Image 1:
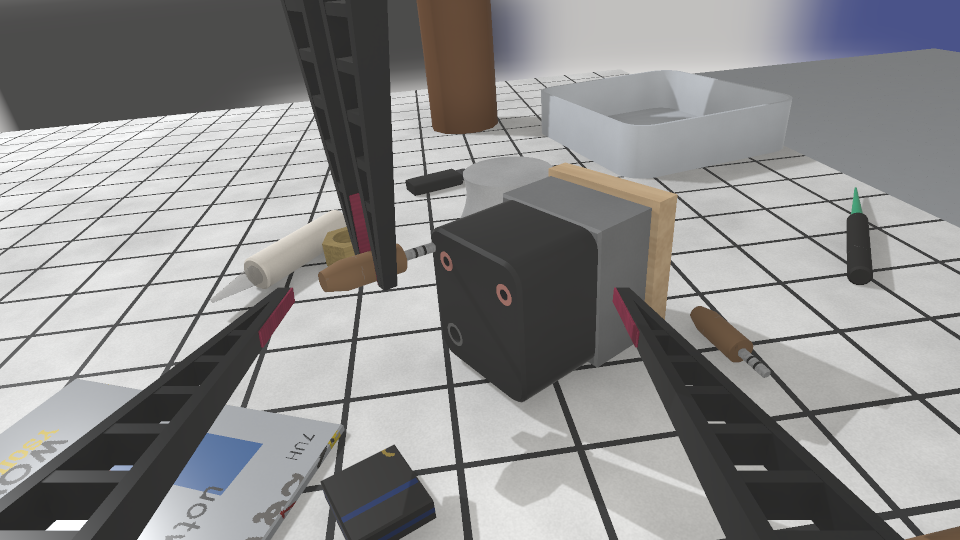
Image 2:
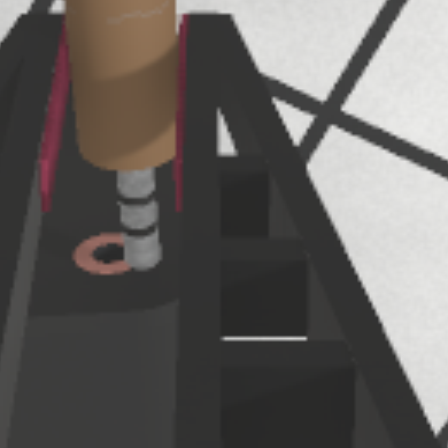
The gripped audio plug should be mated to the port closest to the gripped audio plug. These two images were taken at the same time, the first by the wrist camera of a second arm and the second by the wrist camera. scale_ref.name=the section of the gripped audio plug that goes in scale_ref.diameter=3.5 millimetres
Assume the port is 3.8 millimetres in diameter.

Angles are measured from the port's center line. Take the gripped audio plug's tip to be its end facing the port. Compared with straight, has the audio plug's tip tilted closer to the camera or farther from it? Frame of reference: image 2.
Farther from the camera.
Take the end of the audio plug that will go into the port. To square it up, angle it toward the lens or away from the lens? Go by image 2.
Toward the lens
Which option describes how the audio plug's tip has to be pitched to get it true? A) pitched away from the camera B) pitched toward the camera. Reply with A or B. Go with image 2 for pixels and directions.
B
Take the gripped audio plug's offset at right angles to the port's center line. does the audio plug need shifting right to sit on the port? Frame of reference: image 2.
no
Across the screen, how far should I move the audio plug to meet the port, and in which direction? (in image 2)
3 mm to the left
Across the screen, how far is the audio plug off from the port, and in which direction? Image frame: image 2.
3 mm to the right
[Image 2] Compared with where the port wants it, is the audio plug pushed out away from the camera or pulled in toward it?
Pulled in
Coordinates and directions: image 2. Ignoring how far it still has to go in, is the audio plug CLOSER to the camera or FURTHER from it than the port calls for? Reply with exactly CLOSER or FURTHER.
CLOSER
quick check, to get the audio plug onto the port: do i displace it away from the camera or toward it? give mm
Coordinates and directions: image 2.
away from the camera, 6 mm
